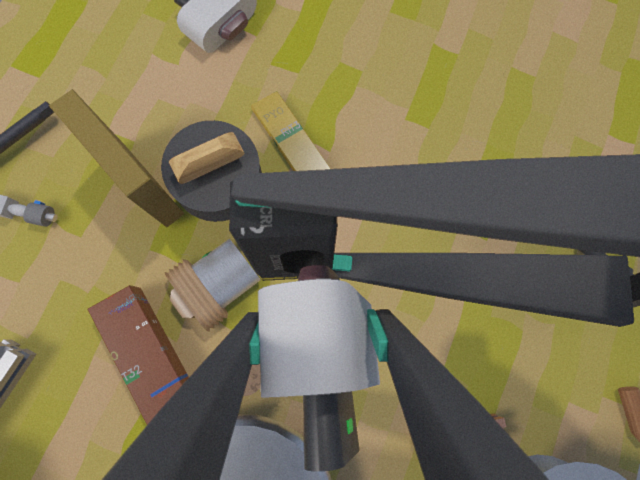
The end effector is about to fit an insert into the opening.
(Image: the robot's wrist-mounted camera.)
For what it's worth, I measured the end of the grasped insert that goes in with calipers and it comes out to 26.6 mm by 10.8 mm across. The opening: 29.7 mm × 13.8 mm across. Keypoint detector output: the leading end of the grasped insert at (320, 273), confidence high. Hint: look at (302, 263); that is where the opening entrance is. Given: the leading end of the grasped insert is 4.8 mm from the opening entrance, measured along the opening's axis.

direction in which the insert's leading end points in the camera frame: [-0.07, -0.95, 0.31]
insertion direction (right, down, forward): [-0.05, -0.95, 0.31]

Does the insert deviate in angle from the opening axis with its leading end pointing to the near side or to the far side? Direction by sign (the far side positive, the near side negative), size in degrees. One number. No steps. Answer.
0

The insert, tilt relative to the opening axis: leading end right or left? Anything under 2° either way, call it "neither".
neither

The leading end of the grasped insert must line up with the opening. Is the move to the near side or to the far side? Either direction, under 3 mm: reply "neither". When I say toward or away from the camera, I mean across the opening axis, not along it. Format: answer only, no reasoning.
far side
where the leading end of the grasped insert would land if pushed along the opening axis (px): (319, 258)
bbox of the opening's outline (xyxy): [279, 250, 324, 273]
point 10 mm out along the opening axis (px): (304, 293)

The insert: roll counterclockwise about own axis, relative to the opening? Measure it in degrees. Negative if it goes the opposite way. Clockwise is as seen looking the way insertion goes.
+15

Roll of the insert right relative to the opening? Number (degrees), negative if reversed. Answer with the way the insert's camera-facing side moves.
-15

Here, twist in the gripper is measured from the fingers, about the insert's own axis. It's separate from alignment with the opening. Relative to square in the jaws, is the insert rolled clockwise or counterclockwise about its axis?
counterclockwise
